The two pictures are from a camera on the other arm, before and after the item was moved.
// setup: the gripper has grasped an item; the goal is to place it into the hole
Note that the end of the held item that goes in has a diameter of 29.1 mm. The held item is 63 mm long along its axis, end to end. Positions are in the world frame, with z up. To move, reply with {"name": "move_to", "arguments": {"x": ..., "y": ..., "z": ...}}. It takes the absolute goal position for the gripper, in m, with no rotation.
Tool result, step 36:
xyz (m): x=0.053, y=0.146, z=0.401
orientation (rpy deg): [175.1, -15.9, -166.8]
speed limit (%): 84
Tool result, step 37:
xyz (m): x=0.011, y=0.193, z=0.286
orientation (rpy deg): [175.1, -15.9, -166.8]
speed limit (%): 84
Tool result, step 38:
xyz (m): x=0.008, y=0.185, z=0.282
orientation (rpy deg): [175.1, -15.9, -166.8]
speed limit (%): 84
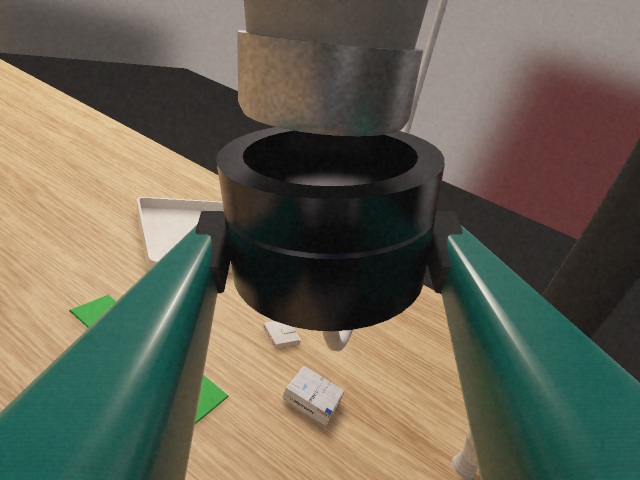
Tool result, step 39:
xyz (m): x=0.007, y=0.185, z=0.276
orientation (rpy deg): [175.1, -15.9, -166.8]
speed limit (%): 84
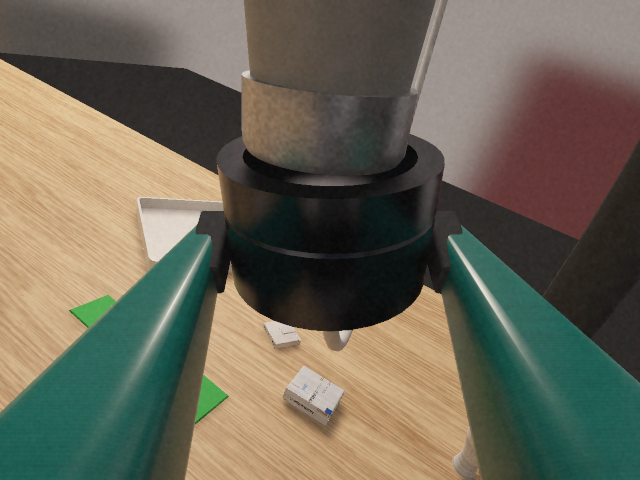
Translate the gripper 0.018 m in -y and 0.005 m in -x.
{"name": "move_to", "arguments": {"x": 0.002, "y": 0.167, "z": 0.276}}
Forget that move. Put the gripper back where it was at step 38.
{"name": "move_to", "arguments": {"x": 0.008, "y": 0.185, "z": 0.282}}
